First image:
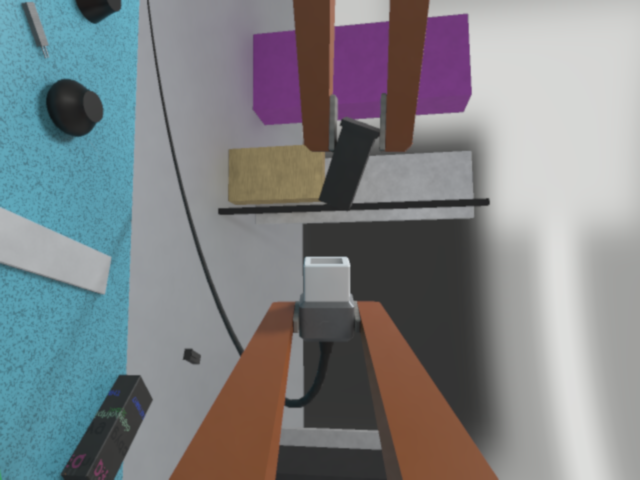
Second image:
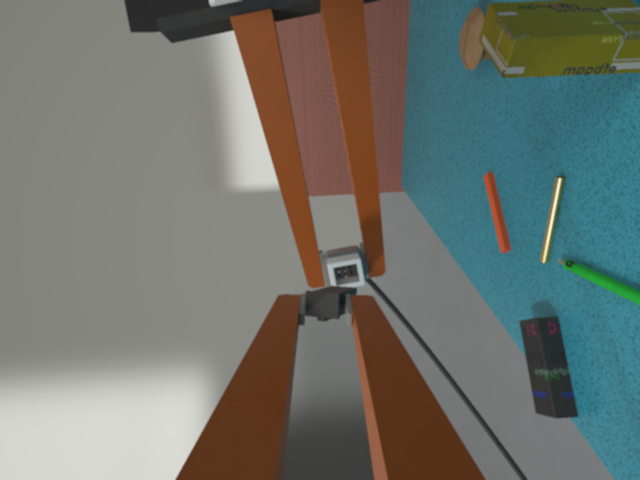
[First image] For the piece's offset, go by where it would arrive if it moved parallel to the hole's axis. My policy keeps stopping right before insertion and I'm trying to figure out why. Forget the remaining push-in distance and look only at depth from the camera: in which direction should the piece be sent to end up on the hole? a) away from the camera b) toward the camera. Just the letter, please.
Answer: b
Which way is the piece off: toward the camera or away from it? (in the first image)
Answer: Away from the camera, 3.7 mm.
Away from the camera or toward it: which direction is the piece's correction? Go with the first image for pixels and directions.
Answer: Toward the camera.
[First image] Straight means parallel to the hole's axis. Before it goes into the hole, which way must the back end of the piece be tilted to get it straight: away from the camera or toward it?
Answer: The back end must be tilted 13° away from the camera.
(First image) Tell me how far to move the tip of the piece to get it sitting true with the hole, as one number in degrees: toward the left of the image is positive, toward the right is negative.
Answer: -18°
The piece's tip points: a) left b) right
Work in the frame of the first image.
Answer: a
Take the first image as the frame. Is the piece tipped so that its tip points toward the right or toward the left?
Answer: Its tip points toward the left.
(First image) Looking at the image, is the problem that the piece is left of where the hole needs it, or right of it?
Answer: It's right of it.
